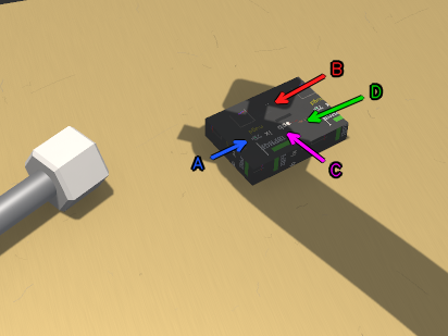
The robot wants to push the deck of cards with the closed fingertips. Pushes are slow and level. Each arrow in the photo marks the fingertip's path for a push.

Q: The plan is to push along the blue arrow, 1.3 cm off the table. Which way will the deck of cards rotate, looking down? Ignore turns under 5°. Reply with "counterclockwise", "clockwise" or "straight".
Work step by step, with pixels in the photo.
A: The push goes from (212, 157) to (244, 142).
In the photo, it goes mostly right.
The center of mass is at (276, 129).
The push's line passes through the center of mass.
Pushing right, through the center of mass, slides it with almost no turn.
Answer: straight
